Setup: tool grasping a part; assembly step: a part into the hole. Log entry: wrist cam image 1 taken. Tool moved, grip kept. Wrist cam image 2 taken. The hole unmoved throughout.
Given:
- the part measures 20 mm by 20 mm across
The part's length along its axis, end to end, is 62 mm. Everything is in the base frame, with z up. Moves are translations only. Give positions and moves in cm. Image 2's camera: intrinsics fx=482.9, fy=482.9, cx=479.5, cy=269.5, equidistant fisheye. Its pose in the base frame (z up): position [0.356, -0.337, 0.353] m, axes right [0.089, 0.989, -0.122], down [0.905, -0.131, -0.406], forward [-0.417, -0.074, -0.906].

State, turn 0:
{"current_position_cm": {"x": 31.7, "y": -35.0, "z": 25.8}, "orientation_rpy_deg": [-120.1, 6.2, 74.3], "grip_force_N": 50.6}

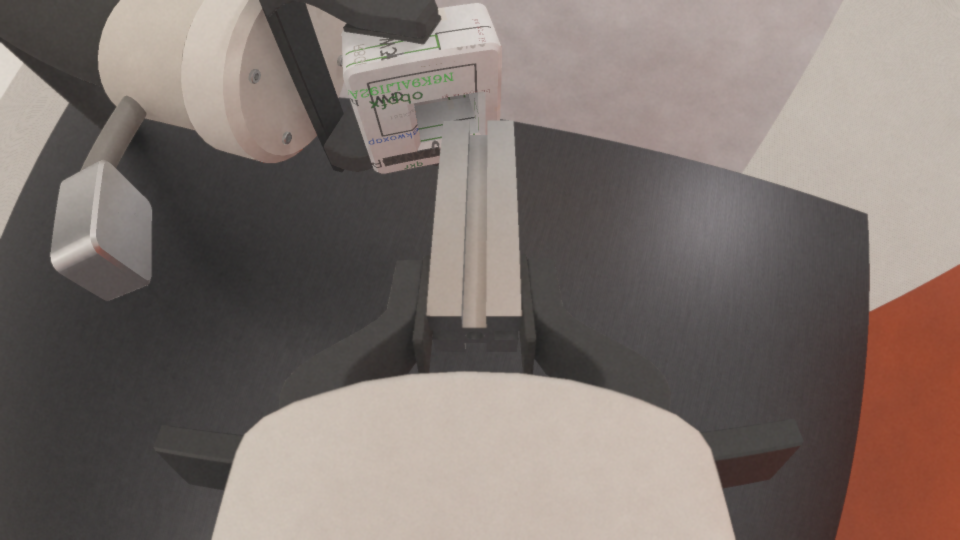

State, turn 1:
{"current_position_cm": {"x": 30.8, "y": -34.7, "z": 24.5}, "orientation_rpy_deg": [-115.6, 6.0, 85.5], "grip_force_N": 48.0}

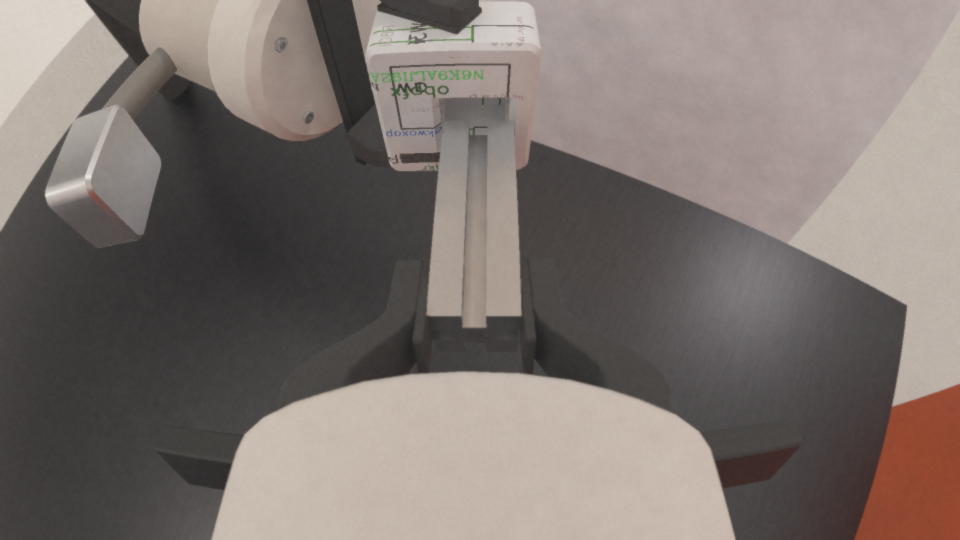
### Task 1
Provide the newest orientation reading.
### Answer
[-115.6, 6.0, 85.5]
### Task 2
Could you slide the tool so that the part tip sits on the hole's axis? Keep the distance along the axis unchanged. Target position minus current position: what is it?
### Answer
{"x": 0.0, "y": -0.1, "z": 0.3}
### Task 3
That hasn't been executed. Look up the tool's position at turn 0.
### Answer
{"x": 31.7, "y": -35.0, "z": 25.8}
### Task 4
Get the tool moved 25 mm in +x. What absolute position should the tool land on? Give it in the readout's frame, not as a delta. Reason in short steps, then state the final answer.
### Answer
Now at {"x": 30.8, "y": -34.7, "z": 24.5}
Move by {"x": 2.5, "y": 0.0, "z": 0.0}
x: 30.8 + 2.5 = 33.3
y: -34.7 + 0.0 = -34.7
z: 24.5 + 0.0 = 24.5
Answer: {"x": 33.3, "y": -34.7, "z": 24.5}
